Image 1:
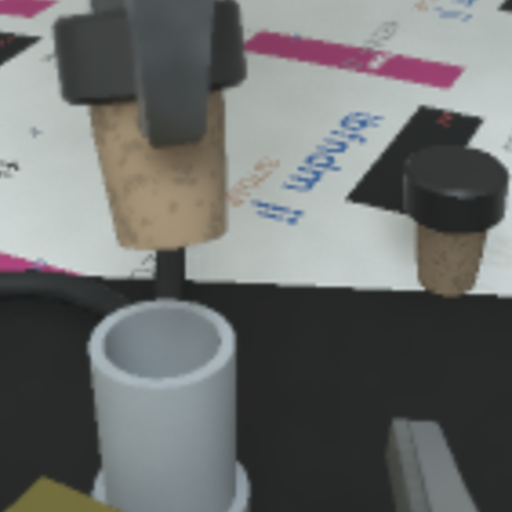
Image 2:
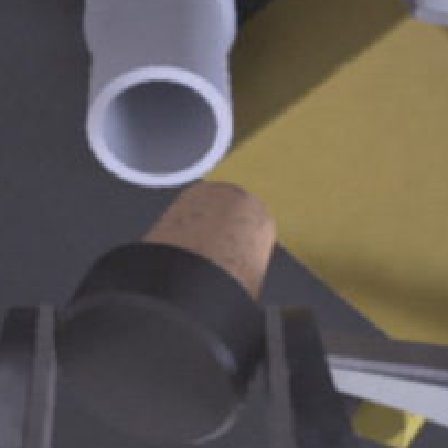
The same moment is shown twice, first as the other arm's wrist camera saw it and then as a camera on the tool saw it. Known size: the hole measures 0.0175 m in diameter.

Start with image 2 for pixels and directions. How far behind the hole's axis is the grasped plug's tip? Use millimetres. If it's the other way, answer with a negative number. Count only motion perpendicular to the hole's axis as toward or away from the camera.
0
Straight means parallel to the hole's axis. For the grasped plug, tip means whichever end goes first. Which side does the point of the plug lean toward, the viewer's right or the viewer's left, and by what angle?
The viewer's right, 20°
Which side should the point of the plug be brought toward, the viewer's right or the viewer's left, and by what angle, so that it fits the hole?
The viewer's left, 20°
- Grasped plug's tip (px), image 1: (172, 237)
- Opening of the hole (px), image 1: (161, 341)
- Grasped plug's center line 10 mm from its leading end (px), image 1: (163, 161)
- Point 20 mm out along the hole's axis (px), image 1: (154, 225)
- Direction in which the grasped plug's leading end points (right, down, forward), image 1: [0.12, 0.95, 0.30]
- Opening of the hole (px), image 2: (159, 128)
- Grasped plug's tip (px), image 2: (223, 224)
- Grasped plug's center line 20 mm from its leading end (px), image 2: (172, 320)
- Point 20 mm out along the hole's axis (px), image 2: (159, 212)
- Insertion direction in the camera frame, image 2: [0.00, -0.65, 0.76]
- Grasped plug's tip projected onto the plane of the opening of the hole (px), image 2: (217, 125)
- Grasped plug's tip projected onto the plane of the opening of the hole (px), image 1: (179, 375)
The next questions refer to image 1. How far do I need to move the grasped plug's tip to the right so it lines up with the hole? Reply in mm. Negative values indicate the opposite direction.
-2
